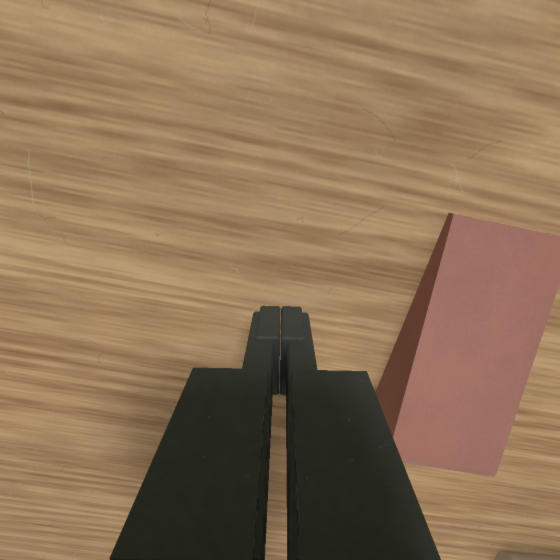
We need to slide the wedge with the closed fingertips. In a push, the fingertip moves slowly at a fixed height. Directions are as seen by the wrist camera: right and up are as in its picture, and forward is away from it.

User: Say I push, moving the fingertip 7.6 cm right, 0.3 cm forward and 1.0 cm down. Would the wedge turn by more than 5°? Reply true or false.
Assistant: true

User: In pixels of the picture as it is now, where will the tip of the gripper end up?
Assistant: (495, 358)

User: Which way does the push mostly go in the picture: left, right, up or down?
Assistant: right
